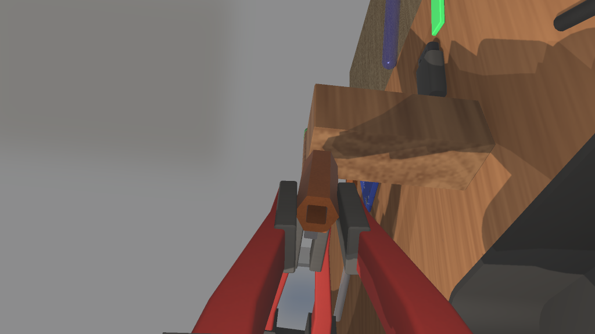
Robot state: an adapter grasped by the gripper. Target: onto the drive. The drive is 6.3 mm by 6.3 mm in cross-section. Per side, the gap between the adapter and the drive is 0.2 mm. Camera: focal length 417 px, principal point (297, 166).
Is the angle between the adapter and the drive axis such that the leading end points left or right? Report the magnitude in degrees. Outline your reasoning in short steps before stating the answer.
Leading end at (320, 164)
30 mm back along its center line: (318, 191)
If it were straight, that would be at (322, 190)
The difference has a component of 4.0 px left
At about 2.66 px/mm, that's 4.0 / 2.66 = 1.5 mm
Its back end leans asin(1.5 / 30) = 3° that way, so its leading end points right
So: Right, 3 degrees

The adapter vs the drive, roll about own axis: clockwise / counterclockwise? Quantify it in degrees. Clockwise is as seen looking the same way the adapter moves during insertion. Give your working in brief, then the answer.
Across its leading end, its midline runs from (304, 162) to (336, 165)
Matched to the drive, that would run from (304, 162) to (336, 166)
So it's rolled about 2° counterclockwise
So: Counterclockwise, 2 degrees

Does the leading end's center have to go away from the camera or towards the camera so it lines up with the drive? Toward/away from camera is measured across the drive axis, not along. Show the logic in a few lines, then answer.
Leading end at (320, 164), drive at (311, 232)
Gap along the axis ≈ 3.1 mm
Pushed straight on, it lands at (320, 162)
Its miss has a component of 70.6 px towards the camera
Scale that way ≈ 1.97 px/mm
Offset = 70.6 / 1.97 = 35.8 mm
So: Away

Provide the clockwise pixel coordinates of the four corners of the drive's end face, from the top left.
(305, 226), (318, 227), (316, 239), (303, 238)

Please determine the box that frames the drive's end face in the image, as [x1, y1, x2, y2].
[303, 226, 318, 239]

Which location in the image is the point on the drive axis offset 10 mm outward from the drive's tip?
(311, 243)

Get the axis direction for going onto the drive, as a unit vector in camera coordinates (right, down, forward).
[0.03, -0.33, 0.94]

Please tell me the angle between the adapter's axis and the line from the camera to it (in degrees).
20 degrees

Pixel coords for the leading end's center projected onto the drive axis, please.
(311, 236)
